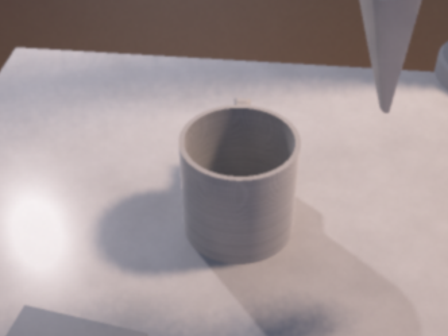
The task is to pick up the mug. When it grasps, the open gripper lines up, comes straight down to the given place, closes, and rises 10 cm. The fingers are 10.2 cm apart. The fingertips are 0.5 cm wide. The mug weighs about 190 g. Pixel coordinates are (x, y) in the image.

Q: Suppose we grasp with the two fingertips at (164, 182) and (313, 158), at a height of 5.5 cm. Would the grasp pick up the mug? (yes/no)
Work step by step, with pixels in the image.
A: Way in: clear.
The fingers overlap it by 2.1 cm from their tips.
Width at the pads: 7.7 cm
Once gripped, the pads press on it head-on.
Weight: about 190 g
Center of mass: (239, 185), 1.1 cm horizontally from the middle of where it's gripped
The pads can hold that.
Answer: yes
